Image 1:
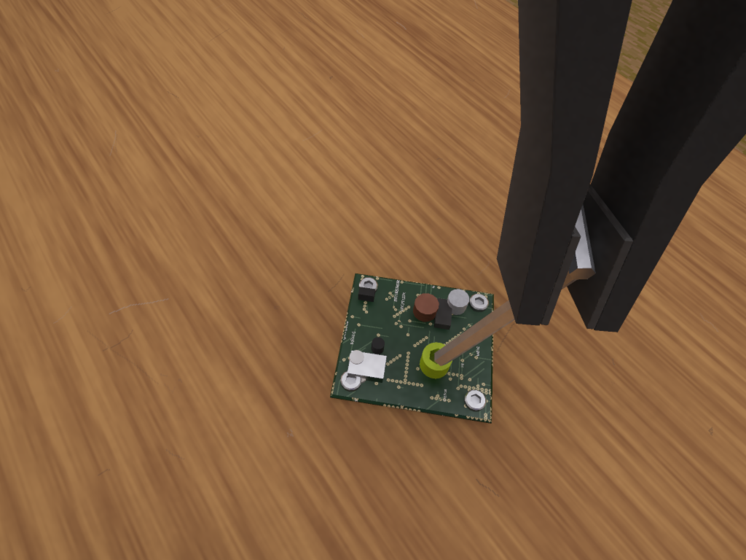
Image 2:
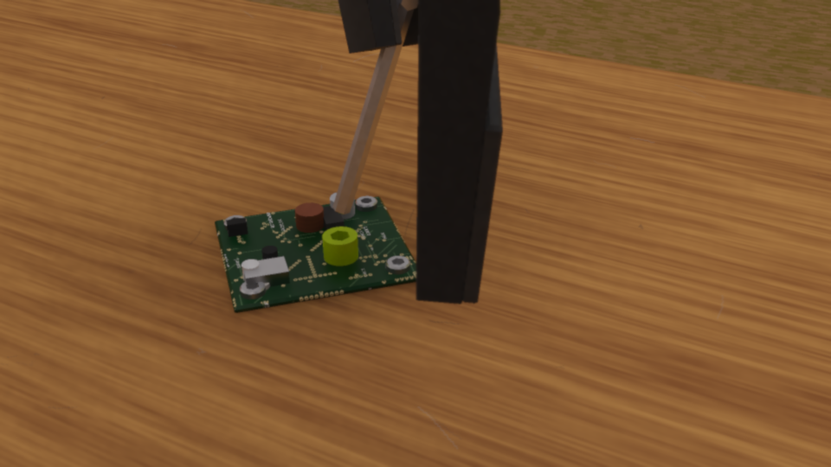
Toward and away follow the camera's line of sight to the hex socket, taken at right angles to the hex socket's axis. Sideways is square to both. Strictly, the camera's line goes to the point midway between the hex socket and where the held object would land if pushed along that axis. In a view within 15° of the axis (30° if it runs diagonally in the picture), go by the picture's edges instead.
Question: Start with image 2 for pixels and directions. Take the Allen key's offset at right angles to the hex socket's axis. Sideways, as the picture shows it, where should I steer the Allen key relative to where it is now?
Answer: Further left
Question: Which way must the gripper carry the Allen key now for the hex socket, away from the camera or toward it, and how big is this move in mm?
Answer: Away from the camera, 5.6 mm.
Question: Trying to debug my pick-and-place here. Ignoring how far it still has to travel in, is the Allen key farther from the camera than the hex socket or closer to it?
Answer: Closer
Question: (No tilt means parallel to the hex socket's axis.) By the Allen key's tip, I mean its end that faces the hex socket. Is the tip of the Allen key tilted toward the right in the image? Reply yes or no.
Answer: no
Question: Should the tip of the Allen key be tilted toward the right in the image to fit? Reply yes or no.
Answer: yes
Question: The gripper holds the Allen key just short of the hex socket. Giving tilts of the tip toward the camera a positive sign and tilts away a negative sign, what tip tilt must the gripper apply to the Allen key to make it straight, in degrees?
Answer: -3°
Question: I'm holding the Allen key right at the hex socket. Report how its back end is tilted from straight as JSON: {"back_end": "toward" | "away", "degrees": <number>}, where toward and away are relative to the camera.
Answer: {"back_end": "away", "degrees": 3}
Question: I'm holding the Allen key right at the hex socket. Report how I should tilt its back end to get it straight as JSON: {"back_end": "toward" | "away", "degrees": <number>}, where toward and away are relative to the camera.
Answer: {"back_end": "toward", "degrees": 3}
